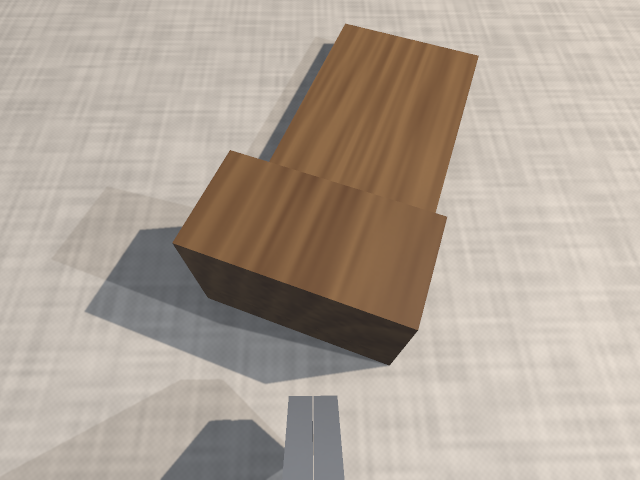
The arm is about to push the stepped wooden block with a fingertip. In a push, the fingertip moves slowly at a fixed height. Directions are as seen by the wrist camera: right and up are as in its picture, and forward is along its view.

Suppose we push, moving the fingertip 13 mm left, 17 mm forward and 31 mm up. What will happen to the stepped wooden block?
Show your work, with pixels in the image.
The push goes from (313, 429) to (268, 287).
In the image, it goes mostly up.
The center of mass is at (347, 189).
The push's line passes left of the center of mass.
Pushing up, left of the center of mass, turns it clockwise.
Answer: It slides, and turns clockwise by about 10° (seen from above).
